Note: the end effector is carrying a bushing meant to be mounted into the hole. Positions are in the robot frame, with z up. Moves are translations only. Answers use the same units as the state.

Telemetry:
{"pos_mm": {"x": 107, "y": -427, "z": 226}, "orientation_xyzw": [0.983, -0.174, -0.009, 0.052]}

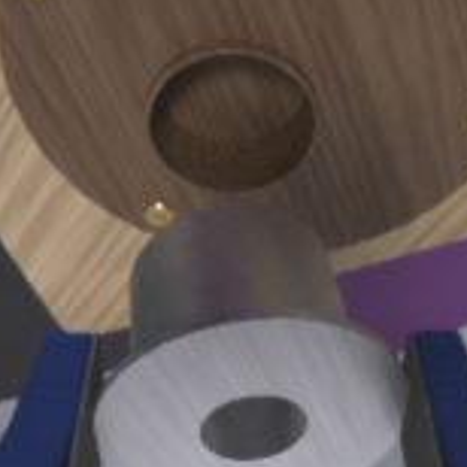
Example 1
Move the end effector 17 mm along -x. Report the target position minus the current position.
{"x": -17, "y": 0, "z": 0}
